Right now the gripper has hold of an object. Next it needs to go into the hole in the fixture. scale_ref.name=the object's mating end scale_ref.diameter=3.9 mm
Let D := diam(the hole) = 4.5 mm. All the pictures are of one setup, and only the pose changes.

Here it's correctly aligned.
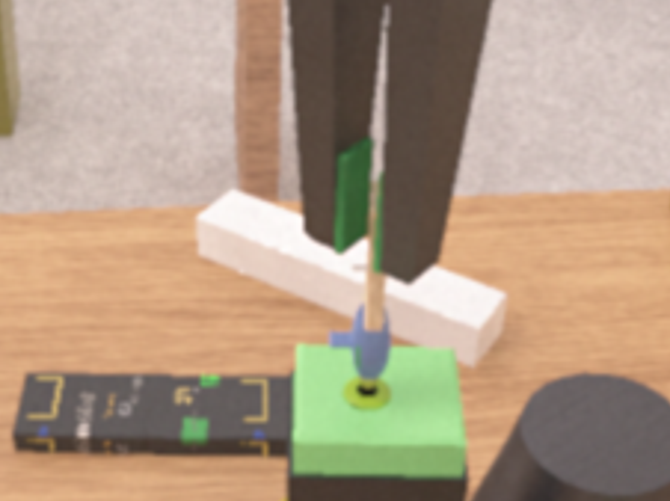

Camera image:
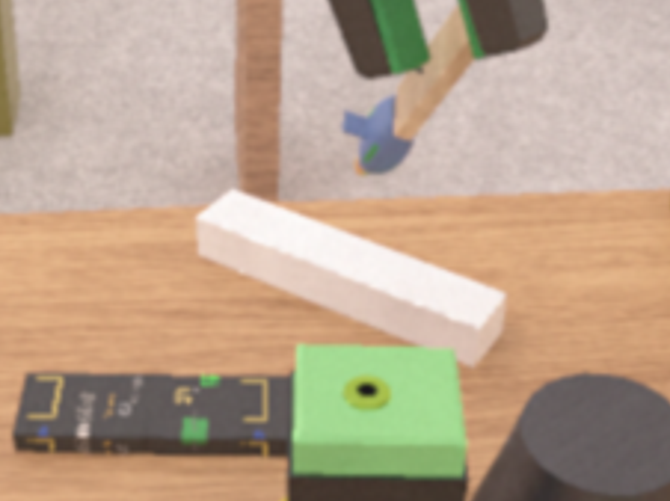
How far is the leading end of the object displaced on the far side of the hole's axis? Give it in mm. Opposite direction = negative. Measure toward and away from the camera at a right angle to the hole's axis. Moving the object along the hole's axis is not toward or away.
-1
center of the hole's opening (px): (367, 390)
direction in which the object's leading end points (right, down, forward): [-0.40, 0.47, 0.79]

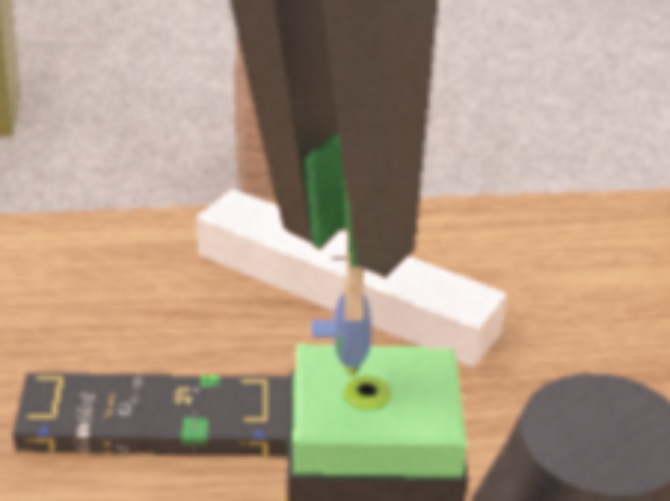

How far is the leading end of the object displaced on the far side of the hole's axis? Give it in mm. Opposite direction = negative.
2
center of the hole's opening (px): (367, 390)
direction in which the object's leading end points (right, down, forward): [-0.04, 0.79, 0.61]

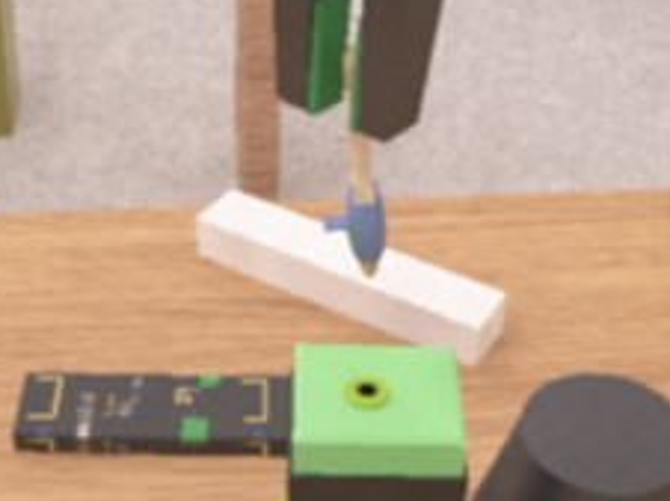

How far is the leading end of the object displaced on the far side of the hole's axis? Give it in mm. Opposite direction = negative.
3
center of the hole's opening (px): (367, 390)
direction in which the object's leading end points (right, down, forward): [0.06, 0.85, 0.52]
